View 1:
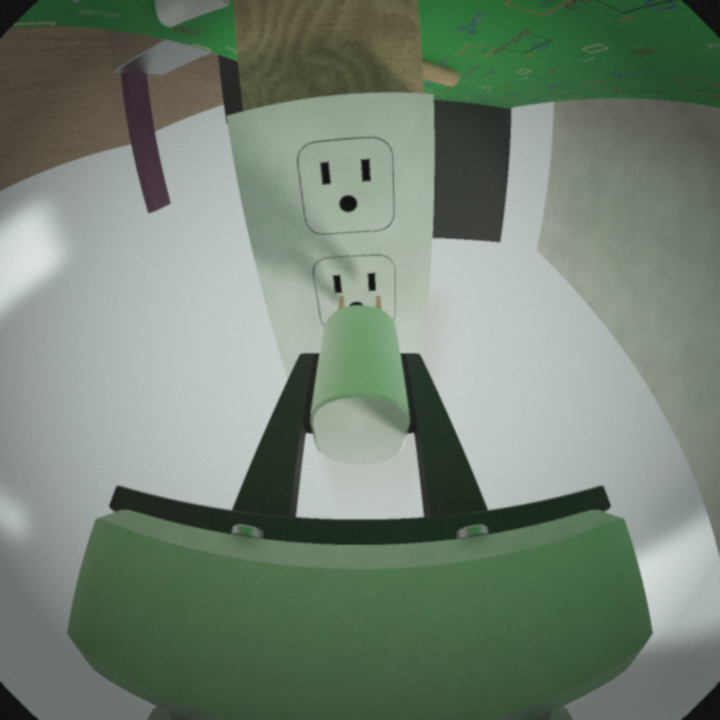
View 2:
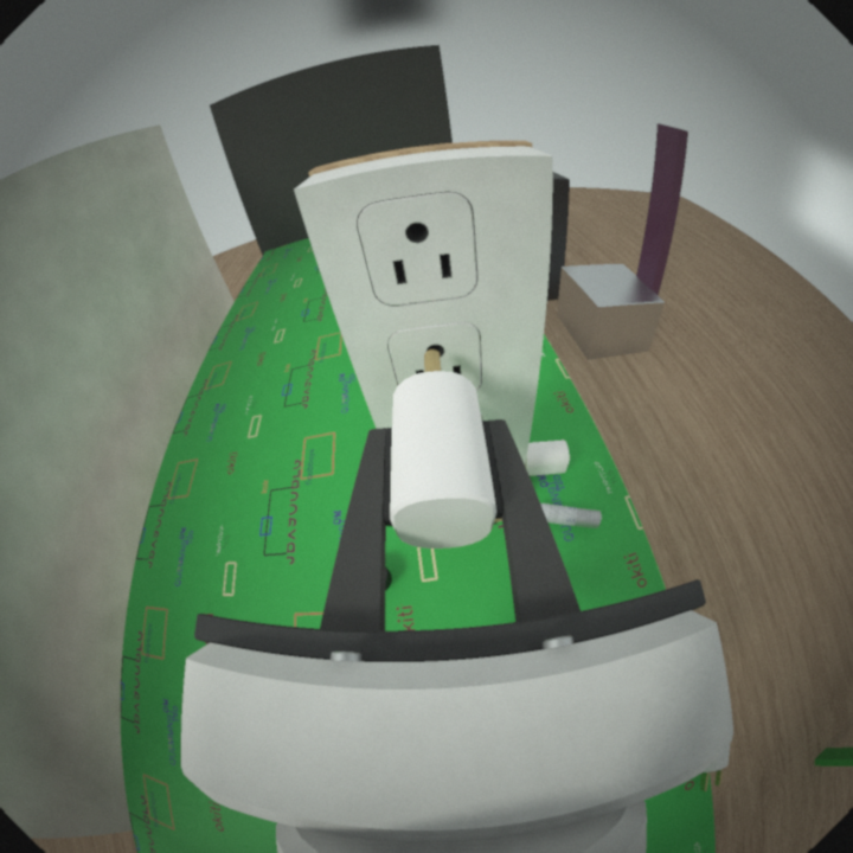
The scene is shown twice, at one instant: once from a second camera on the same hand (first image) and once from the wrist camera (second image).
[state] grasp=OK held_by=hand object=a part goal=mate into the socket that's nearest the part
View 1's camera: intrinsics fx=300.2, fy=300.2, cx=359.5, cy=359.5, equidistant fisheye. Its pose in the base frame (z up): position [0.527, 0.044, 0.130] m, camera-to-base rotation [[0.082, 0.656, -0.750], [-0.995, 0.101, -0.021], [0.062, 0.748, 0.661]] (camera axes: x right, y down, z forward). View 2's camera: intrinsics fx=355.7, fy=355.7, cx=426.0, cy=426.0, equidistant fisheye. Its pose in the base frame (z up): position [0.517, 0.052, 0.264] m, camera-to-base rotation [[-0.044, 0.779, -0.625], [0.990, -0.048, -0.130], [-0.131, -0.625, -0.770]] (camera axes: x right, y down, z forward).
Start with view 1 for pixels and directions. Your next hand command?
Twist the part 4° anticlockwise, as seen from its rear end. Move the part 1.7 mm to the left and 4.5 mm toward the viewer. Then guide it straight in.
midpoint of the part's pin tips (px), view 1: (359, 315)
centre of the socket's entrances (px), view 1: (355, 295)
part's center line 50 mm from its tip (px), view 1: (359, 428)
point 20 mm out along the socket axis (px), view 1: (354, 325)
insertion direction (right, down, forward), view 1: [0.00, -0.66, 0.75]
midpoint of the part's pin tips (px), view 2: (432, 369)
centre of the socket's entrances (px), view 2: (437, 364)
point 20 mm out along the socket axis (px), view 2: (441, 408)
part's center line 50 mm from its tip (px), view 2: (443, 517)
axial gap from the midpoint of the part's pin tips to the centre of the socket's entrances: 7.1 mm
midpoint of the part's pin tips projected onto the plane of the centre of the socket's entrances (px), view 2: (431, 354)
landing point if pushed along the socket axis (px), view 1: (359, 305)
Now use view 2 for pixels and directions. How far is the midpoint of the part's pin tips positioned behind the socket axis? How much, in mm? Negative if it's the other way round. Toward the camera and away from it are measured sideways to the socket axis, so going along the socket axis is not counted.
-4.5
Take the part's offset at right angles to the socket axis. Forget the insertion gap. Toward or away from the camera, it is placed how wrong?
Too much toward the camera
